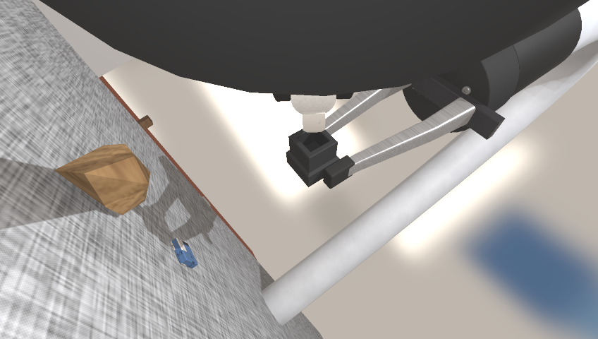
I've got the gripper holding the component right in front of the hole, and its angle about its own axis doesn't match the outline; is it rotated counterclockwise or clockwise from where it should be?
It's rotated 35.1° clockwise from where it should be.

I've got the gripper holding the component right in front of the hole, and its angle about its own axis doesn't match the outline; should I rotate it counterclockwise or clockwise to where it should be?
Rotate it 35.1° counterclockwise.

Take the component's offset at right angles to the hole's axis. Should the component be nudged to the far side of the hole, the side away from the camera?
No

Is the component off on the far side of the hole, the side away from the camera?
Yes
